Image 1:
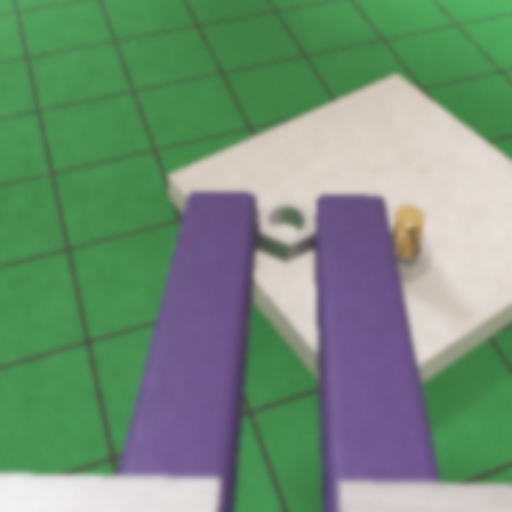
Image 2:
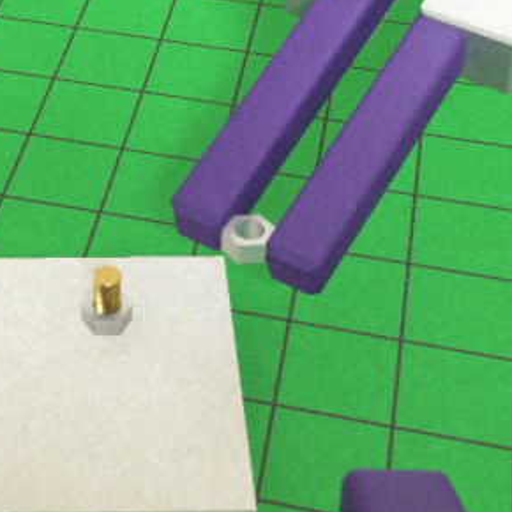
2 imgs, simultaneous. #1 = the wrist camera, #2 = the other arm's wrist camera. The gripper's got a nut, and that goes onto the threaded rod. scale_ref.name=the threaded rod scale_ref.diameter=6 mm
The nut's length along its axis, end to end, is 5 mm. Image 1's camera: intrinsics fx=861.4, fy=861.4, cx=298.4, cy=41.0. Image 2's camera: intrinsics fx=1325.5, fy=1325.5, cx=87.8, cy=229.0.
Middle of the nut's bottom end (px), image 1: (284, 238)
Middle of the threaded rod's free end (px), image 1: (410, 214)
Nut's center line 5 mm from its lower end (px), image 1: (287, 219)
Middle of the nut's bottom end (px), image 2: (248, 249)
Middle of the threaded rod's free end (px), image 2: (107, 274)
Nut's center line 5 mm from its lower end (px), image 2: (249, 230)
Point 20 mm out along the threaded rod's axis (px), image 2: (108, 204)
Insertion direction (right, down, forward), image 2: [0.00, 0.73, 0.69]
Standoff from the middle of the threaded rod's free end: 9 mm
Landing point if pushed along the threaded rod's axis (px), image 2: (244, 280)
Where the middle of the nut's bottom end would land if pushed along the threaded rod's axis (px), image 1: (283, 273)
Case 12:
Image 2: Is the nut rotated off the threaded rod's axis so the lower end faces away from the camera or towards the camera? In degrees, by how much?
4° towards
